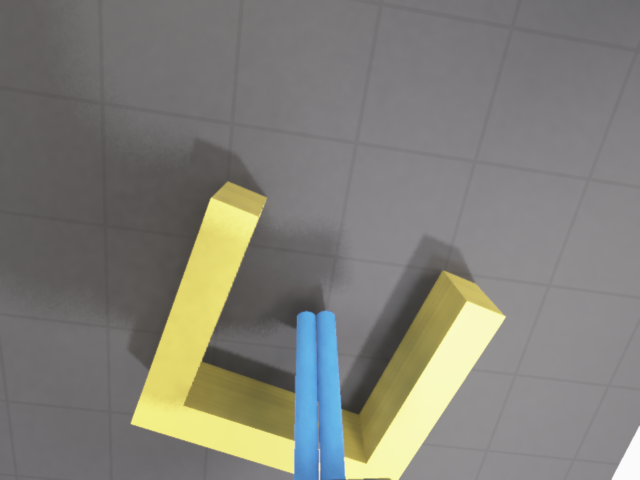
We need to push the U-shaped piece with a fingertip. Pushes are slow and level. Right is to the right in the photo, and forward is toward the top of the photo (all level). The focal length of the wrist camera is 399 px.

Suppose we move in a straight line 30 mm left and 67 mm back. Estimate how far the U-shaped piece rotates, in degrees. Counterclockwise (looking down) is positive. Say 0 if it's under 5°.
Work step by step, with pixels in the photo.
The push goes from (316, 327) to (244, 468).
In the photo, it goes mostly down.
The center of mass is at (299, 372). Projected to the push's height, it's at (299, 366).
The push's line passes through the center of mass.
Pushing down, through the center of mass, slides it with almost no turn.
Answer: 0
